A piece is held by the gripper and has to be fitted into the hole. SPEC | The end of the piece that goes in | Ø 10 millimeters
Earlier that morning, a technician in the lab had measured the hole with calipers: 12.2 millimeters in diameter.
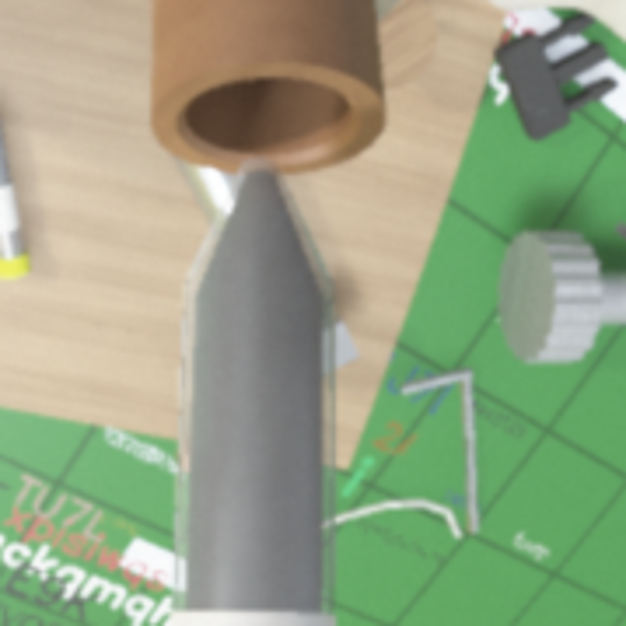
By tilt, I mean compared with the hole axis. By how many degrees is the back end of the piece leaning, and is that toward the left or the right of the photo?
2°, toward the left.
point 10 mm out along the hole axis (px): [272, 253]
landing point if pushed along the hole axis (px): [258, 114]
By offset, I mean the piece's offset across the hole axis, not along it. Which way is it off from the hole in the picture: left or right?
Left
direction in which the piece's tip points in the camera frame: [0.04, -0.95, 0.32]
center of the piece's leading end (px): [259, 166]
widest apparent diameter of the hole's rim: 167 px
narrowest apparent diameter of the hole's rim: 80 px
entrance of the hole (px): [268, 124]
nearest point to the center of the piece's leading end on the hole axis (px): [270, 176]
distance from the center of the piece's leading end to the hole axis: 2 mm
